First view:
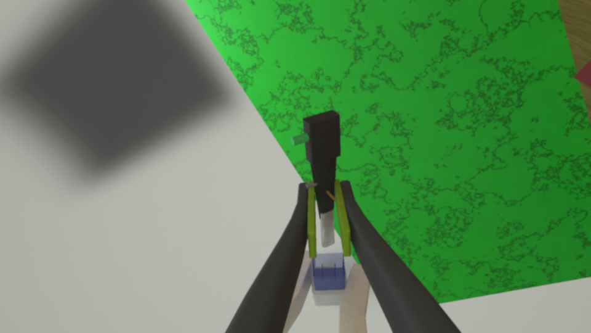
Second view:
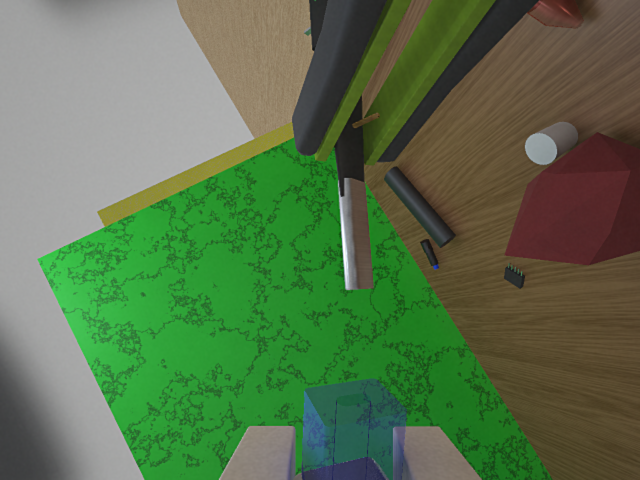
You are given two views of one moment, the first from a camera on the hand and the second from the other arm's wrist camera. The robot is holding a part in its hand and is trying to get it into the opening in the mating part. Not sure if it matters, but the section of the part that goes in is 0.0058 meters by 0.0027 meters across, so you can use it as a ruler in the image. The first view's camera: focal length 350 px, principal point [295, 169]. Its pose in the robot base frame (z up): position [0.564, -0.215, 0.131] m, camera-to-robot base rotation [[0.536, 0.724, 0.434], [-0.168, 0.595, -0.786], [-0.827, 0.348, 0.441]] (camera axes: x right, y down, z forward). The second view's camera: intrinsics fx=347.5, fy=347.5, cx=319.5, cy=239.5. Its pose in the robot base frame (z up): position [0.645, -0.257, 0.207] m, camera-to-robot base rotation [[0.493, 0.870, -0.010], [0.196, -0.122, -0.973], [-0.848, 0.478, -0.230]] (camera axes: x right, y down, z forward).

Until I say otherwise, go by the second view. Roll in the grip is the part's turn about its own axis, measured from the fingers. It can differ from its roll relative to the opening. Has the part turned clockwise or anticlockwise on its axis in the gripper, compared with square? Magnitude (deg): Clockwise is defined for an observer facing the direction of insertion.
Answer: 27.2° anticlockwise
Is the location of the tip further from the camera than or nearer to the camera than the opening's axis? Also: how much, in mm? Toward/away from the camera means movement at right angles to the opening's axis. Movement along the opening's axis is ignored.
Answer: 0.5 mm further
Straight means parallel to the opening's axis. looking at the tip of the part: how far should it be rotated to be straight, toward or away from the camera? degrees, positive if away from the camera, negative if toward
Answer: +14.4°
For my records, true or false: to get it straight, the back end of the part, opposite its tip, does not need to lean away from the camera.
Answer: True
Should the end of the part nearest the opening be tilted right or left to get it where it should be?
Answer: left
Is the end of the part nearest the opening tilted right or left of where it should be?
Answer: right
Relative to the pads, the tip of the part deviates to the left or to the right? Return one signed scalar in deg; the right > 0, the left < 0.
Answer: 0.4
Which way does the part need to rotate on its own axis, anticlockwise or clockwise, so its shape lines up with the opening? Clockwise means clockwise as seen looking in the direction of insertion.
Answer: clockwise
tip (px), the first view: [328, 243]
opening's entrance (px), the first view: [328, 264]
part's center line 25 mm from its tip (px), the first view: [325, 195]
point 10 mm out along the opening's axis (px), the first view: [328, 254]
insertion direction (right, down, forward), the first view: [0.09, 0.64, 0.77]
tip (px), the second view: [359, 289]
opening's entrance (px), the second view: [353, 399]
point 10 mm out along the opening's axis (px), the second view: [357, 341]
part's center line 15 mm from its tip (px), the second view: [353, 199]
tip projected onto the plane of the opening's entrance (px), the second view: [353, 398]
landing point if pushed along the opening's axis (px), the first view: [328, 263]
